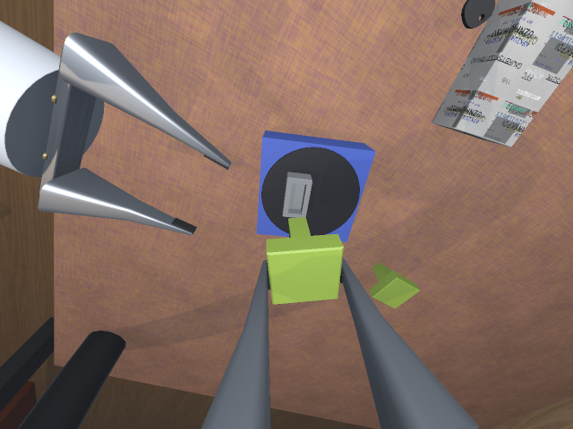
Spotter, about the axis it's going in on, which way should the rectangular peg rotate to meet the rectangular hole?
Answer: Clockwise
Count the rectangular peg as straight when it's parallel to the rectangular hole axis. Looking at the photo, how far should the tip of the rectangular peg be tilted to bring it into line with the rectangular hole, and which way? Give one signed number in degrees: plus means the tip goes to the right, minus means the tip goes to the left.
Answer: 3.2°
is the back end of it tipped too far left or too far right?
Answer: right
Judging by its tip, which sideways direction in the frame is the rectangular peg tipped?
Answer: Left
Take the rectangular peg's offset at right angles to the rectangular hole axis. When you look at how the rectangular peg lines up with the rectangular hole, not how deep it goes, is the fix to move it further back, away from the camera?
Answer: No
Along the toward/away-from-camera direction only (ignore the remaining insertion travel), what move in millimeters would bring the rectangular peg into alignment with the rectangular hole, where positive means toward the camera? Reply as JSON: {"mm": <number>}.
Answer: {"mm": 6.8}
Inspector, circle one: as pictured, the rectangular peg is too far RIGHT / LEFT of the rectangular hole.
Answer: Left
